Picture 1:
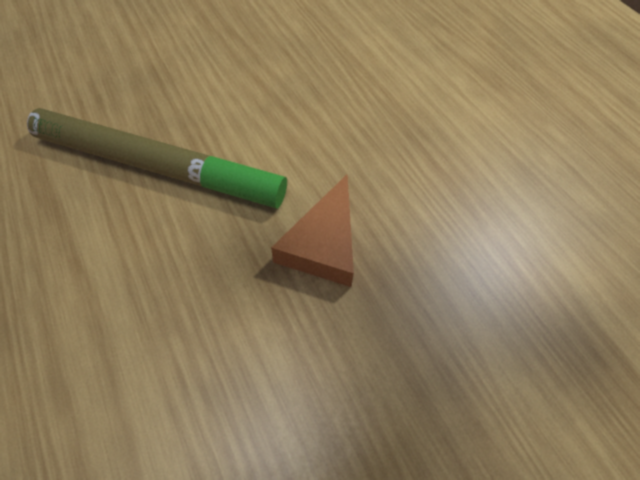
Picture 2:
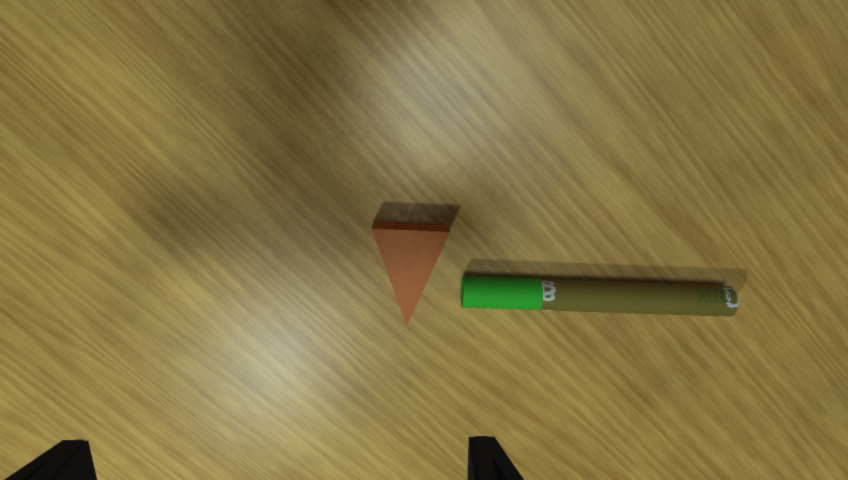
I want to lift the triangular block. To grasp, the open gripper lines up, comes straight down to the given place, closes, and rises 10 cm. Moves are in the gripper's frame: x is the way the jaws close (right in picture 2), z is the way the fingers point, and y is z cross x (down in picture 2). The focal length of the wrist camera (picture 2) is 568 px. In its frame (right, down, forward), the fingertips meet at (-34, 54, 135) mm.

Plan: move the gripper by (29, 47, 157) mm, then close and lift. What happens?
It's held firmly, and lifts cleanly.
